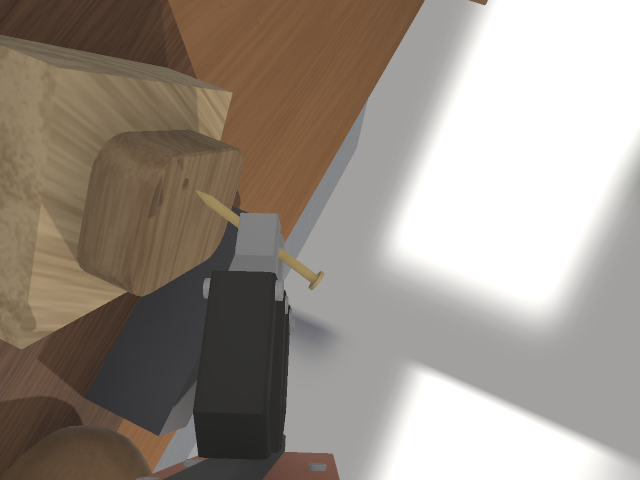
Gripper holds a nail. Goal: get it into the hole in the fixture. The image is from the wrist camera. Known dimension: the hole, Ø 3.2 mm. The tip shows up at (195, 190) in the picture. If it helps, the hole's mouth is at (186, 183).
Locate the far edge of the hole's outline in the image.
(188, 184)
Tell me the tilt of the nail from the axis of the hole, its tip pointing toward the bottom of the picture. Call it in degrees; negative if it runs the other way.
-15
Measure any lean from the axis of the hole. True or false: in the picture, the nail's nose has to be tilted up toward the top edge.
False
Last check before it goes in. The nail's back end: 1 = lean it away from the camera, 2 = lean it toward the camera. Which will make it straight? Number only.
2
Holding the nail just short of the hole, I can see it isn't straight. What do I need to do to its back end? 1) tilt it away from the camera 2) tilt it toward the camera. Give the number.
2
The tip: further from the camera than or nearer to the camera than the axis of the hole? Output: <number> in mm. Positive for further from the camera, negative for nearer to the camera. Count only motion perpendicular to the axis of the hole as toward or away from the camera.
-0.3
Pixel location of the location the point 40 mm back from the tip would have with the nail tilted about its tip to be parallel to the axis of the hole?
(328, 245)
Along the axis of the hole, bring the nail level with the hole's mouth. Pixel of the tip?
(185, 185)
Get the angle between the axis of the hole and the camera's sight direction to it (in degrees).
64 deg
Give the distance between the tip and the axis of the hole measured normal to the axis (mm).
0.7 mm
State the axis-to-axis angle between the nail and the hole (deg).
22 deg
